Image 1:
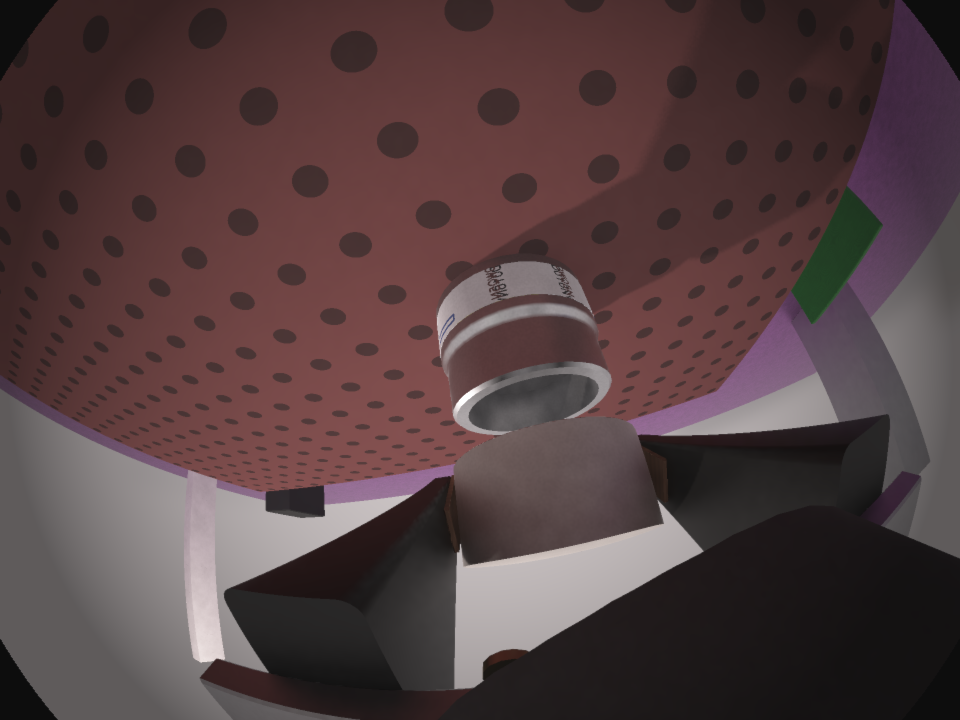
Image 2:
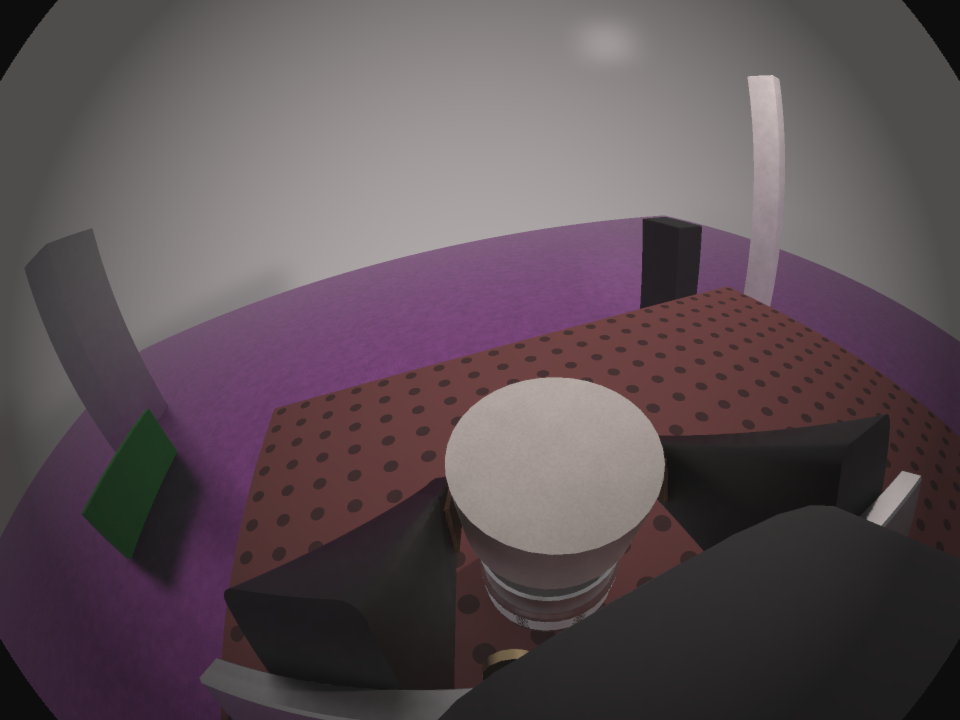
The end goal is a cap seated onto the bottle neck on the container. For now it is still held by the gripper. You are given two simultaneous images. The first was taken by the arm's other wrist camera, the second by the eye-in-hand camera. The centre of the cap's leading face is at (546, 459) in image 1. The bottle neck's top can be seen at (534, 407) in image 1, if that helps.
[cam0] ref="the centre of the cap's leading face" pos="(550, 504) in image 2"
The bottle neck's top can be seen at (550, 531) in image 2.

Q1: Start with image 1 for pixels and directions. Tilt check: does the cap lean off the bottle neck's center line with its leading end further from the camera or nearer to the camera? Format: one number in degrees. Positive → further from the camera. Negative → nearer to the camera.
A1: 6

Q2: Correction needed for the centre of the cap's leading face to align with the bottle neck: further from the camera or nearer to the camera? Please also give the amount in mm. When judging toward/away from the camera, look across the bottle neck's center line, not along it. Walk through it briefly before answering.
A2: Image 1: leading end at (546, 459), bottle neck at (534, 407)
Image 2: leading end at (550, 504), bottle neck at (550, 531)
Let g be the gap along the axis, d the offset away from image 1's camera, and s the offset to the right in image 1
s ≈ -0.1 mm
In image 1 it looks 17.0 mm out along the axis: 0.93 g + 0.36 d = 17.0
In image 2 it looks 9.1 mm out along the axis: 0.49 g + 0.81 d - 0.32 s = 9.1
Solving: g = 18.2 mm, d = 0.2 mm
Answer: 0.2 mm nearer
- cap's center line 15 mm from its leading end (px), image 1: (555, 505)
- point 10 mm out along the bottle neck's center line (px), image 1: (541, 435)
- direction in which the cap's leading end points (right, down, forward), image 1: [-0.12, -0.80, 0.59]
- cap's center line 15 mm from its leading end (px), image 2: (553, 479)
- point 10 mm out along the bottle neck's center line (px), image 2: (550, 517)
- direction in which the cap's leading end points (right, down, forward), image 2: [0.11, 0.80, 0.59]
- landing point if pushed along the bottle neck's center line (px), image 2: (550, 531)
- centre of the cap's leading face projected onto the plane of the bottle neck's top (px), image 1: (534, 407)

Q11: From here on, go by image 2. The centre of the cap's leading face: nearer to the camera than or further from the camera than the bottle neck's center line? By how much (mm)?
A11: 0.2 mm further
